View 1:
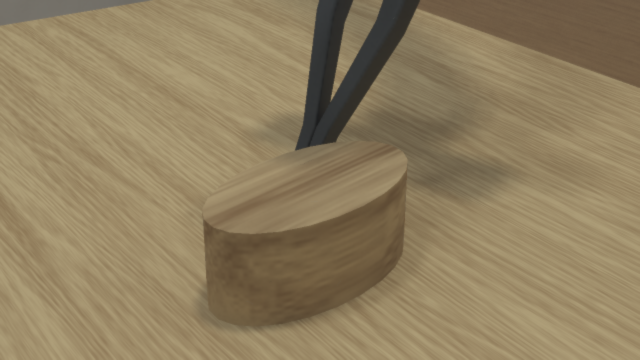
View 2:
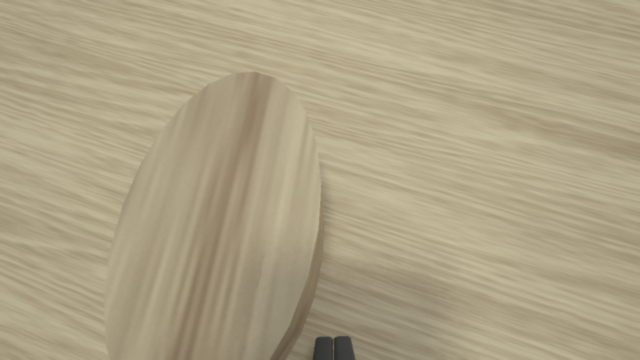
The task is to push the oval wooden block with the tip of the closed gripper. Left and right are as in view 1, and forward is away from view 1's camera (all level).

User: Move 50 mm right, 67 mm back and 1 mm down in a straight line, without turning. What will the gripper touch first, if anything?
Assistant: The oval wooden block
